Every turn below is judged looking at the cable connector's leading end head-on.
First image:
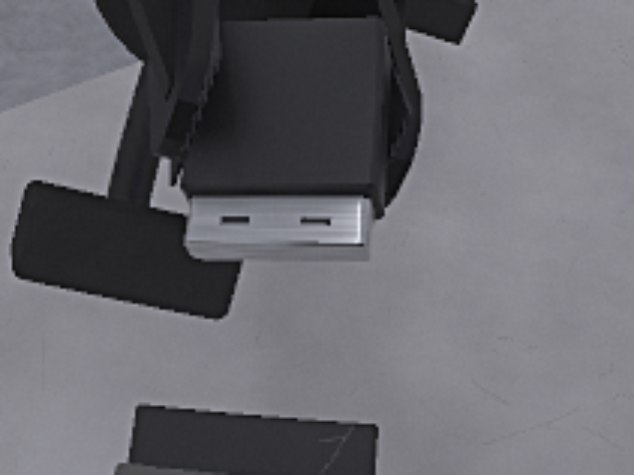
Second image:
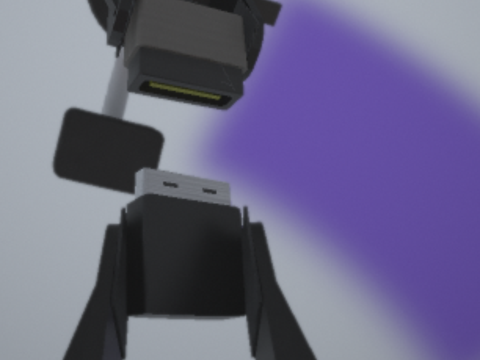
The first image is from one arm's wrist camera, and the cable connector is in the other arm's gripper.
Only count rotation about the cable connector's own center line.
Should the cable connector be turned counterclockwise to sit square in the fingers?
No
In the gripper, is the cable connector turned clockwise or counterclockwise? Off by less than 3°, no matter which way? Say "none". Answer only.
Counterclockwise
